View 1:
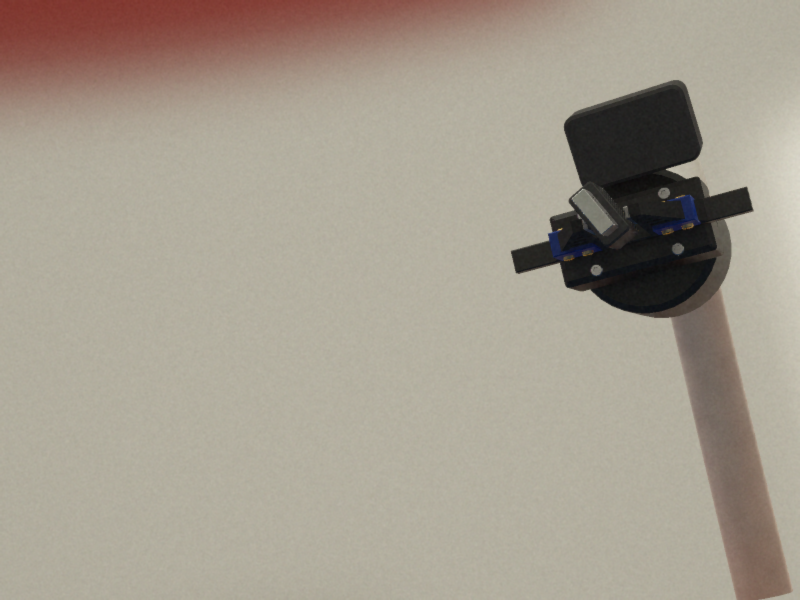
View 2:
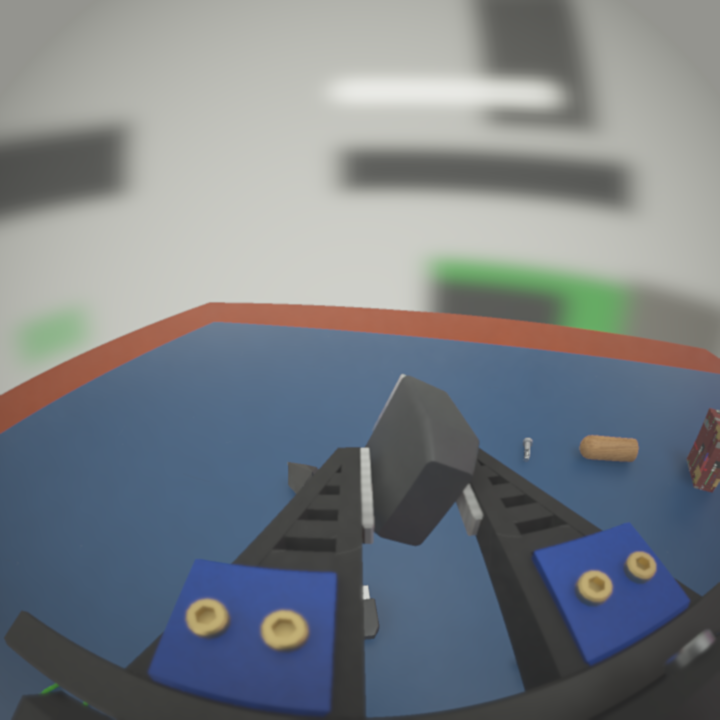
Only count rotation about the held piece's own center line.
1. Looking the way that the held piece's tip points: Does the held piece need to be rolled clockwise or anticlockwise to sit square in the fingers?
anticlockwise
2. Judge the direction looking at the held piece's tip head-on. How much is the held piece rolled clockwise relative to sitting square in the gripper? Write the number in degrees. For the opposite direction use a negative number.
-26
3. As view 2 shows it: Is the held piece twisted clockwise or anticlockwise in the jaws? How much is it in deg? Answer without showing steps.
26 degrees clockwise
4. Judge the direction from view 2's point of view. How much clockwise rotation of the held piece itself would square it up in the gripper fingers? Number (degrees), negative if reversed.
-26
